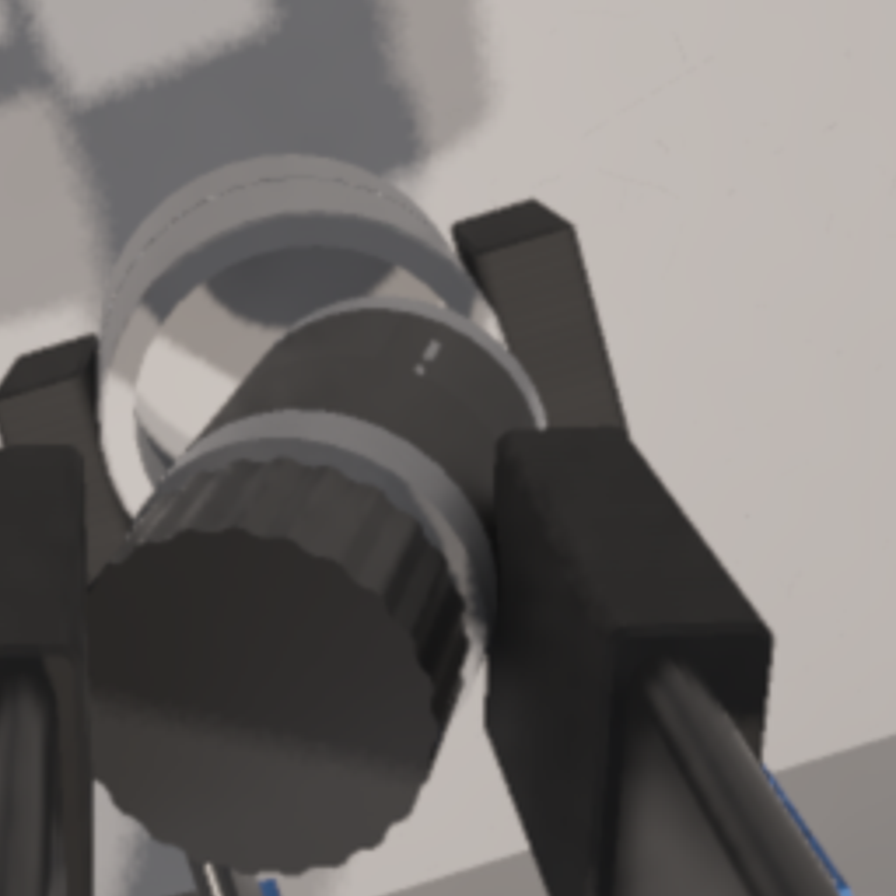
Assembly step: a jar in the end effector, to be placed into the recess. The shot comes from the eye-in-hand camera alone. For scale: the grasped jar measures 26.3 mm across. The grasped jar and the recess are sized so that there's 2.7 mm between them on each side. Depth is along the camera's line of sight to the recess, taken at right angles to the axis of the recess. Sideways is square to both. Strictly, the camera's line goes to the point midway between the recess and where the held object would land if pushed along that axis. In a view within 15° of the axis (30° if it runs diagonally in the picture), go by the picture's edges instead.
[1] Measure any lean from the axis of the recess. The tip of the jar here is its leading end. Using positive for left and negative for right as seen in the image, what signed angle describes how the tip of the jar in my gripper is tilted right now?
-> -19°

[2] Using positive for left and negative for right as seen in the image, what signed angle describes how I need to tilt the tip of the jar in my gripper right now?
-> 19°

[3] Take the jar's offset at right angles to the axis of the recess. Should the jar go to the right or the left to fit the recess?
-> It should go to the left.

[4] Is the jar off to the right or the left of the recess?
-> It's off to the right.
